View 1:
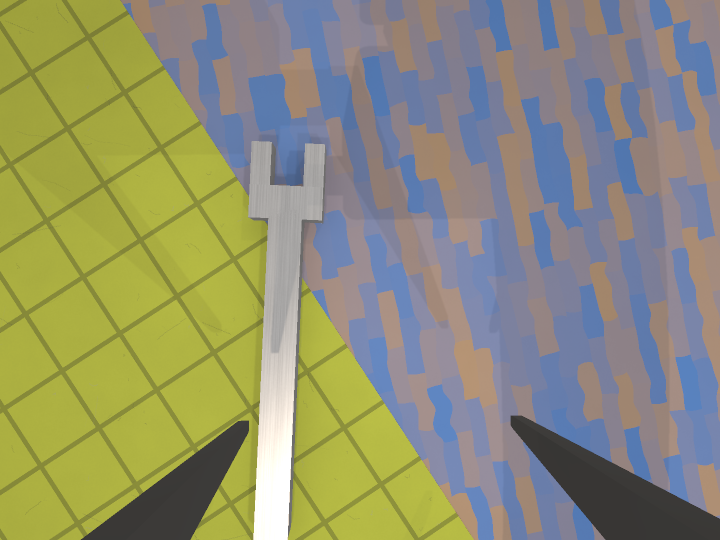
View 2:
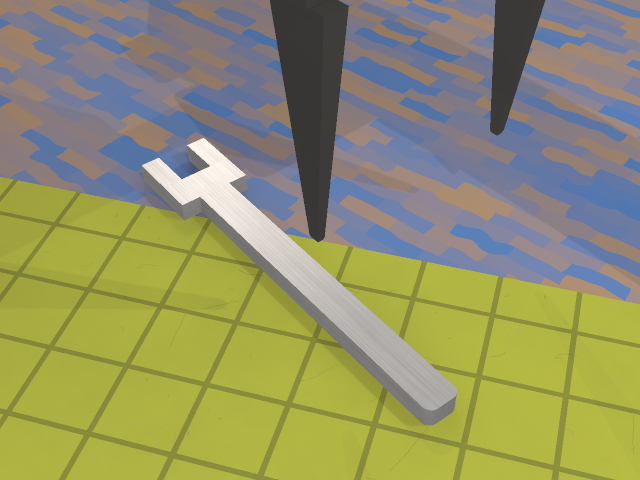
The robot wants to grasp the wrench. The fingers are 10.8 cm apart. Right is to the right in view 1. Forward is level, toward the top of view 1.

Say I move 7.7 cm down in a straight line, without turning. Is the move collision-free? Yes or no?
No
